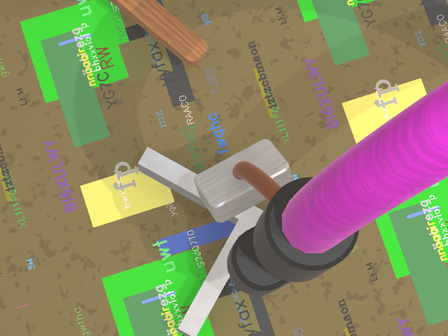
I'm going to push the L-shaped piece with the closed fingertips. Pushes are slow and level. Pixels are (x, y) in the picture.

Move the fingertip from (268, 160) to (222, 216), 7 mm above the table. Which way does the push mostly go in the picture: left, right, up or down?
down

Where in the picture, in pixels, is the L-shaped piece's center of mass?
(208, 233)

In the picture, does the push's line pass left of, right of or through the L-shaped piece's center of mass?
Through it

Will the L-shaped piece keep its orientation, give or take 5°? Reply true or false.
true
